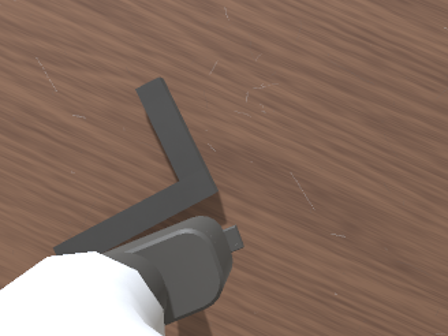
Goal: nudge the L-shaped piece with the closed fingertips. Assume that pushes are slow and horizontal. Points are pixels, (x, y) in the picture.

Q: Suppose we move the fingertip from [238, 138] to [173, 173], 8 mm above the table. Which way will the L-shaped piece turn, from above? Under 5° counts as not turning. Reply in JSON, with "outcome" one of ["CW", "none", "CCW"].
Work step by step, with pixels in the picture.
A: In the picture, it goes mostly left.
The center of mass is at [150, 183].
The push's line passes through the center of mass.
Pushing left, through the center of mass, slides it with almost no turn.
Answer: {"outcome": "none"}
